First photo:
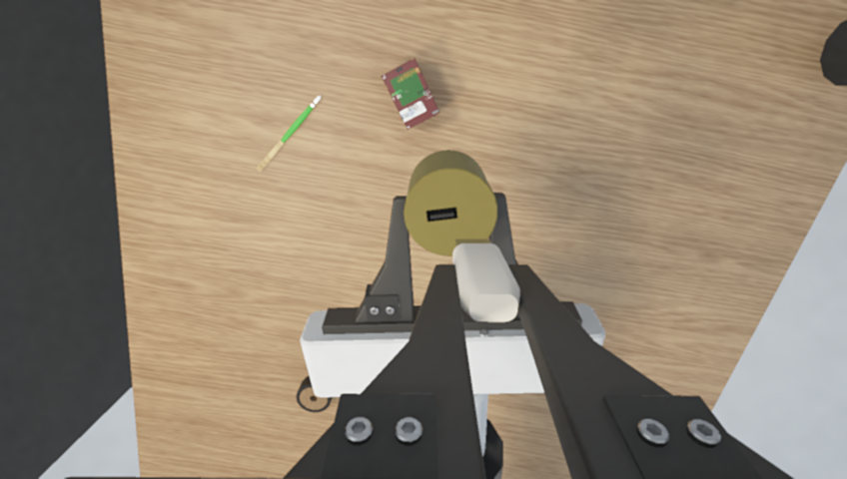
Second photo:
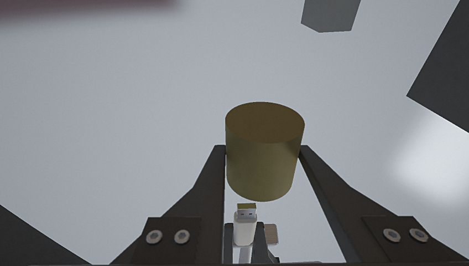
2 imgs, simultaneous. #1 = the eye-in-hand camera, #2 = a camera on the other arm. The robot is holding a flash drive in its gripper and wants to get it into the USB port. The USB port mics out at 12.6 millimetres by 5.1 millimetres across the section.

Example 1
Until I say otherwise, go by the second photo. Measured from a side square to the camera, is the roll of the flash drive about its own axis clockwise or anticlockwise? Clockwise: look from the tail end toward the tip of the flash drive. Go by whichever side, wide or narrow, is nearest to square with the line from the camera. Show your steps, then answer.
Across its tip, its midline runs from (237, 206) to (256, 205)
Square to the camera, that would run from (237, 204) to (256, 207)
So it's rolled about 11° clockwise
Final answer: Clockwise

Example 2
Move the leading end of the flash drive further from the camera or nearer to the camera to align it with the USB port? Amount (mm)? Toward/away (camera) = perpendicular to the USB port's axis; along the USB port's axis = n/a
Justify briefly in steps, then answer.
The second photo: tip at (246, 205), USB port at (265, 175)
The first photo: tip at (472, 244), USB port at (441, 214)
Let g be the gap along the axis, d the offset away from the second photo's camera, and s the offset to the right in the second photo
s ≈ -9.5 mm
In the second photo it looks 20.5 mm out along the axis: 0.71 g - 0.71 d - 0.04 s = 20.5
In the first photo it looks 11.4 mm out along the axis: 0.34 g - 0.93 d + 0.12 s = 11.4
Solving: g = 23.4 mm, d = -4.9 mm
Final answer: Further, 4.9 mm

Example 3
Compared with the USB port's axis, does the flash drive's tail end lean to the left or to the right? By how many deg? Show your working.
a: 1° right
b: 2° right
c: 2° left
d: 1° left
Tip at (246, 205)
30 mm back along its center line: (244, 229)
If it were straight, that would be at (245, 232)
The difference has a component of 1.5 px to the left
At about 1.41 px/mm, that's 1.5 / 1.41 = 1.1 mm
Its tail end leans asin(1.1 / 30) = 2° that way, so its tip points to the right
Final answer: c

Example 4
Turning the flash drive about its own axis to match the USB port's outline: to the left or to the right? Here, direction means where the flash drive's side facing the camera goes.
Left

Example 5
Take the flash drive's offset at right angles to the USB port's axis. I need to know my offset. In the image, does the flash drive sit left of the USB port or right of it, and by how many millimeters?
Left of it, 9.5 mm

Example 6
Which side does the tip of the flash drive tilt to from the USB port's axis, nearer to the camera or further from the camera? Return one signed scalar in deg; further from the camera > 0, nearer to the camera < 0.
-4
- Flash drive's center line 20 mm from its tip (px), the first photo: (479, 266)
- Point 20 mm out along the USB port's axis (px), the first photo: (443, 233)
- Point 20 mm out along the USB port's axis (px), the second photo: (262, 197)
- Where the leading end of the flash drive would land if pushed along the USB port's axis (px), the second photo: (248, 179)
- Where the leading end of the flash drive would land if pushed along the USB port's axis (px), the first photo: (466, 221)

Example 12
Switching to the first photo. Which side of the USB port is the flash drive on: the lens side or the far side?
the far side
